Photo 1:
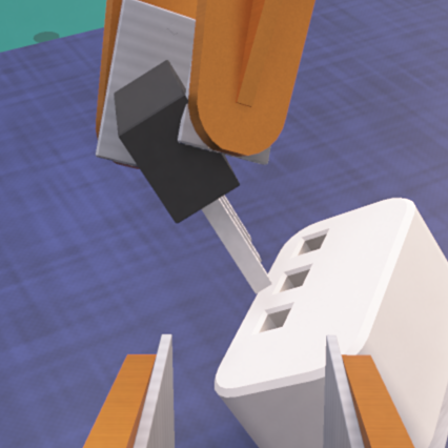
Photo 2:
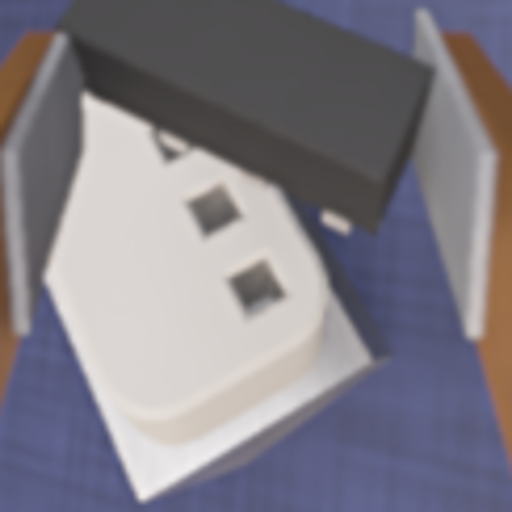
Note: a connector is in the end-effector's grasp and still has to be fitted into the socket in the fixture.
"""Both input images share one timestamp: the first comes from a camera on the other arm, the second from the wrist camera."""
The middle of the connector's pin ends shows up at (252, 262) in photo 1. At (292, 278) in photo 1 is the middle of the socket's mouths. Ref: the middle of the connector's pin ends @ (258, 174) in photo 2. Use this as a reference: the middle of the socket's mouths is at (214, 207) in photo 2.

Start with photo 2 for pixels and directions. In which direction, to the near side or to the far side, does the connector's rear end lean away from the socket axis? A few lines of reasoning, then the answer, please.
If it were straight, the connector would be seen about 21° from end-on
It's seen about 19° from end-on
Its rear end leans 21 - 19 = 2° to the near side, so its leading end points to the far side
So: Near side
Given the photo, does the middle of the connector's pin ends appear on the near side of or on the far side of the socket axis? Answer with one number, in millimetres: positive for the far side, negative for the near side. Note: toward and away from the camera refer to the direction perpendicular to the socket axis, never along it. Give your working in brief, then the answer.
Photo 2: leading end at (258, 174), socket at (214, 207)
Photo 1: leading end at (252, 262), socket at (292, 278)
Let g be the gap along the axis, d the offset away from photo 2's camera, and s the offset to the right in photo 2
s ≈ 6.6 mm
In photo 2 it looks 2.7 mm out along the axis: 0.33 g + 0.94 d - 0.06 s = 2.7
In photo 1 it looks 7.1 mm out along the axis: 0.91 g - 0.24 d + 0.35 s = 7.1
Solving: g = 5.6 mm, d = 1.3 mm
So: 1.3
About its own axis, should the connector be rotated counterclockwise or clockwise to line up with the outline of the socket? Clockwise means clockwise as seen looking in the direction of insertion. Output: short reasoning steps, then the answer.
Across its leading end, its midline runs from (169, 131) to (353, 220)
Matched to the socket, that would run from (211, 91) to (311, 266)
So it's rolled about 34° counterclockwise
So: Clockwise
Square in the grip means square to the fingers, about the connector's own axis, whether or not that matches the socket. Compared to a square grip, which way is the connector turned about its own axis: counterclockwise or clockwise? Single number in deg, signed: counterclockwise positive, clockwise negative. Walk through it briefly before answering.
Across its leading end, its midline runs from (169, 131) to (353, 220)
Square in the fingers, that would run from (156, 176) to (362, 173)
So it's rolled about 27° clockwise
So: -27
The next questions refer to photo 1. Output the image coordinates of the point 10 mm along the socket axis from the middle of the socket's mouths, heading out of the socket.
(266, 239)
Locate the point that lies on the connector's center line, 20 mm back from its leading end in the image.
(200, 180)
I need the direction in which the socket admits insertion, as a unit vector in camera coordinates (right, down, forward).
[0.53, 0.75, 0.39]
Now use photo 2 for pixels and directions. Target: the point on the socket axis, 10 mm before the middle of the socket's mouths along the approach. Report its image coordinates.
(209, 181)
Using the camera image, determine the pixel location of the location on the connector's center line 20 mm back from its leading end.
(251, 119)
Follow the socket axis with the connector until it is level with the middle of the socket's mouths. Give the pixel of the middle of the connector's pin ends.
(260, 189)
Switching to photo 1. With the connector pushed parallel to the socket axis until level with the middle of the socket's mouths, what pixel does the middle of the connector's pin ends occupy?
(267, 283)
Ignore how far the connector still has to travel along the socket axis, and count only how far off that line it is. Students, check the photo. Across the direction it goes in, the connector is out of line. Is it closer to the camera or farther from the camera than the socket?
Farther
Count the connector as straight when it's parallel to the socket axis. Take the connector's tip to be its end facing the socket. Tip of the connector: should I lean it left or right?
Right.
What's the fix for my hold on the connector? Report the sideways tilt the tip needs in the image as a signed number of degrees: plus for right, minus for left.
2°
